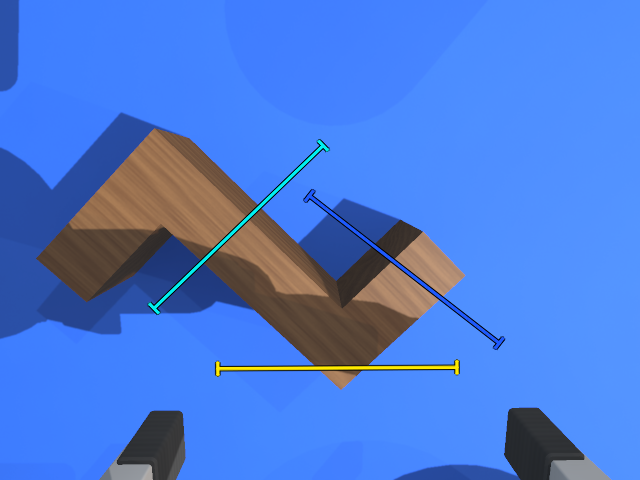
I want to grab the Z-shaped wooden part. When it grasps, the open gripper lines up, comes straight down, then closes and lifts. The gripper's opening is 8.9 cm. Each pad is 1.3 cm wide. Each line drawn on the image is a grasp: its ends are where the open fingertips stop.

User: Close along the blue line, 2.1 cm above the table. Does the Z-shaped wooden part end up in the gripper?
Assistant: Yes
